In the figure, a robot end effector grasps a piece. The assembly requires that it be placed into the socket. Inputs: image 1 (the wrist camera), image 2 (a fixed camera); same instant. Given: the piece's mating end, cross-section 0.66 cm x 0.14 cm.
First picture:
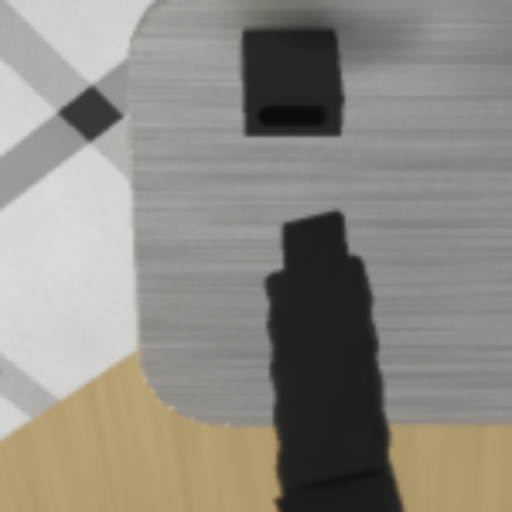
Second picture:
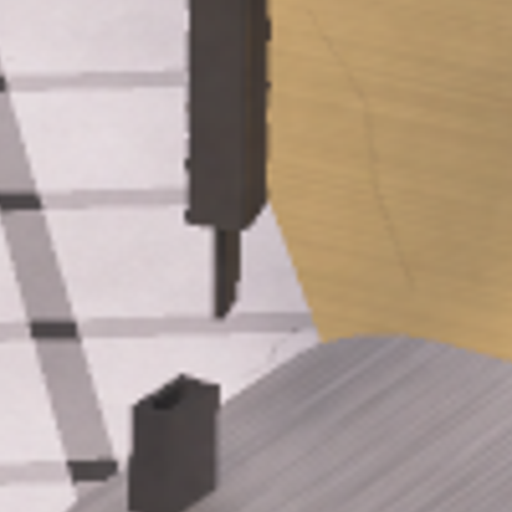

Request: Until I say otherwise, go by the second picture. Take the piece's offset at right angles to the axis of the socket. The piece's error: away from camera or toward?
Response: Toward the camera.

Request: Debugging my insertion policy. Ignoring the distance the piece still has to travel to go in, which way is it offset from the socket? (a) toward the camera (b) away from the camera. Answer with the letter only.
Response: a

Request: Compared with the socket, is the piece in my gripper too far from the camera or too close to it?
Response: It's too close to the camera.

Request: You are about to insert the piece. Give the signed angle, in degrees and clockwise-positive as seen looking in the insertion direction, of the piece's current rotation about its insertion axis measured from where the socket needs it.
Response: -17°

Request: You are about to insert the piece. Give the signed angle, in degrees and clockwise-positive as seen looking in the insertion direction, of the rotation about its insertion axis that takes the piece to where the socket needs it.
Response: +17°

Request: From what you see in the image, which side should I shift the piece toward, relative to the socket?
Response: The left

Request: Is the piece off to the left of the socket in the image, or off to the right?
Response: It's off to the right.
